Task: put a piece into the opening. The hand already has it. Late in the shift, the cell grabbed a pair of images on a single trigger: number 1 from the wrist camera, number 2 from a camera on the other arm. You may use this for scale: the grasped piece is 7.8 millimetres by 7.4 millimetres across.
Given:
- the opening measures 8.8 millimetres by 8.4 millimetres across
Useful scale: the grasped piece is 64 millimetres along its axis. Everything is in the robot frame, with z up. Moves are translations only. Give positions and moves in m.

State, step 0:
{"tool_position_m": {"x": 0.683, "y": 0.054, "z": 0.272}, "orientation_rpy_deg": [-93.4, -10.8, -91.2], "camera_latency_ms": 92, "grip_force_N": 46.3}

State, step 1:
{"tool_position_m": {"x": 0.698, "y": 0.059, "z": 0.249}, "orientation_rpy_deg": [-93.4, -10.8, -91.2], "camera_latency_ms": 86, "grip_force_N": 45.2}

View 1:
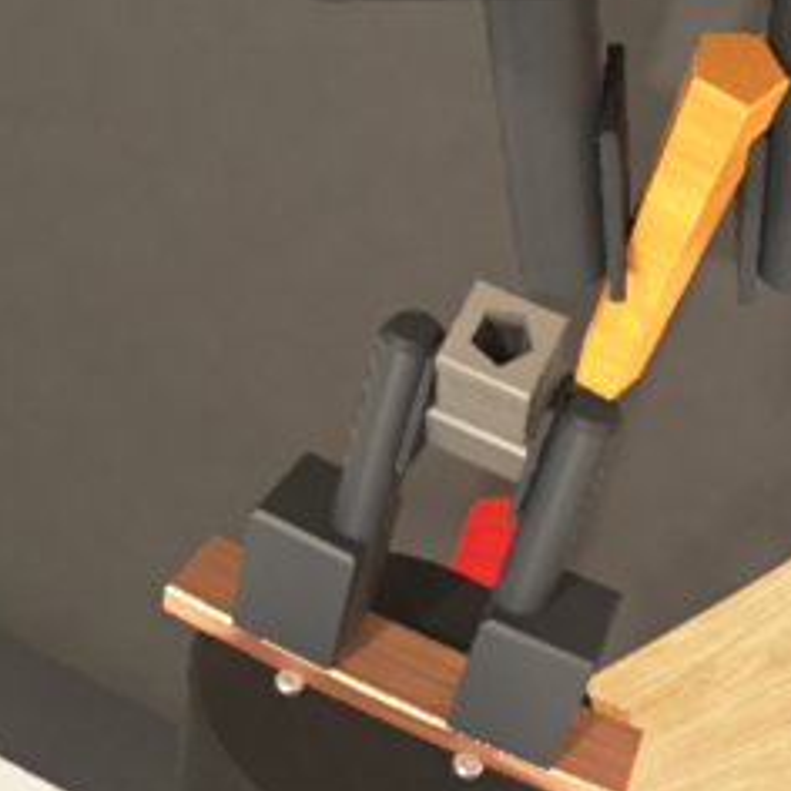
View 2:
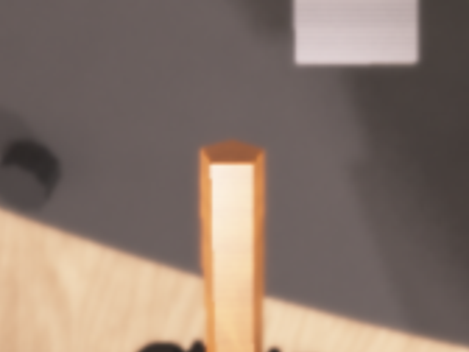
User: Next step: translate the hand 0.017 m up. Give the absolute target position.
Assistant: {"x": 0.698, "y": 0.059, "z": 0.266}

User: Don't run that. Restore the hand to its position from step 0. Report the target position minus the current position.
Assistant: {"x": -0.015, "y": -0.005, "z": 0.023}
